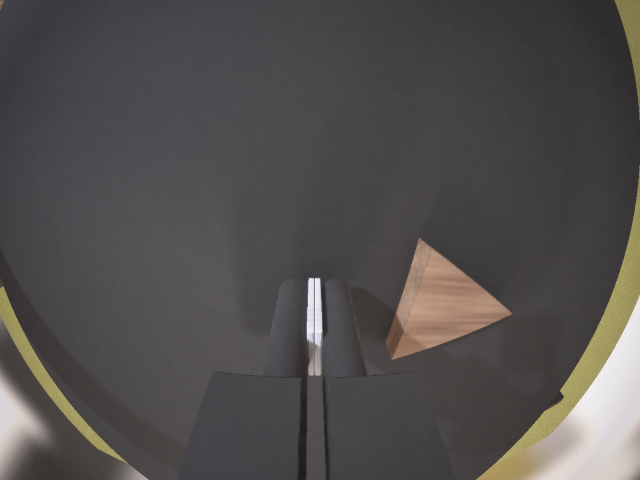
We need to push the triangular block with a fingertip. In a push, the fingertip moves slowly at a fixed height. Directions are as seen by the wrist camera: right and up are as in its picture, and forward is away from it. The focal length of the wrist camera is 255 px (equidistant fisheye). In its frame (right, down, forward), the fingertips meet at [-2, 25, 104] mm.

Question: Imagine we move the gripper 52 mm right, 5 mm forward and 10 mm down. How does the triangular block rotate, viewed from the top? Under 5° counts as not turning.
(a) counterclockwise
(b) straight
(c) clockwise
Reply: a

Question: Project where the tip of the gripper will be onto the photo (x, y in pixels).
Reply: [427, 315]

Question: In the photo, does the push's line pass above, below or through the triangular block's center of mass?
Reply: Below it
